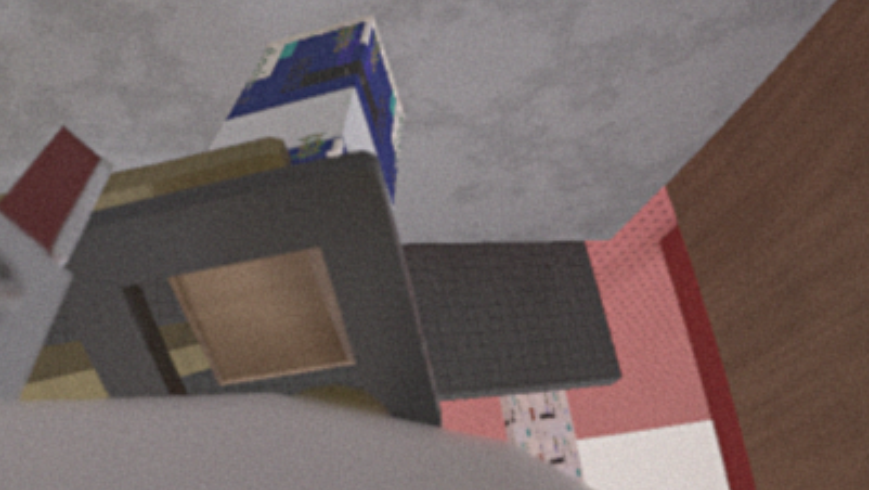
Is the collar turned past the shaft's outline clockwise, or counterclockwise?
clockwise
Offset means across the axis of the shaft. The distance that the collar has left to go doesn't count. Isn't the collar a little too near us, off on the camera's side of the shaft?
Yes
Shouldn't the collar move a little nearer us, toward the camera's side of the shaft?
No
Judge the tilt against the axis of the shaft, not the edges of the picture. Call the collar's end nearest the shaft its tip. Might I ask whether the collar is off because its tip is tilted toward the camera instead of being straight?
No
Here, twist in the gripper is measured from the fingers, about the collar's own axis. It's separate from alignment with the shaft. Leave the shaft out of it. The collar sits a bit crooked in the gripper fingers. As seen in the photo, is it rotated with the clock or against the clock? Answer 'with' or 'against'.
with
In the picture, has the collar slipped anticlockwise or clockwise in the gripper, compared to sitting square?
clockwise
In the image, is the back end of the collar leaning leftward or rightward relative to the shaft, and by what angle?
Rightward, 3°
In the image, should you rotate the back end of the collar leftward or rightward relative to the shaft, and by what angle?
Leftward, 3°
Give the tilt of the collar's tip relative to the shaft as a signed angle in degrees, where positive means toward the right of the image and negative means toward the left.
-3°
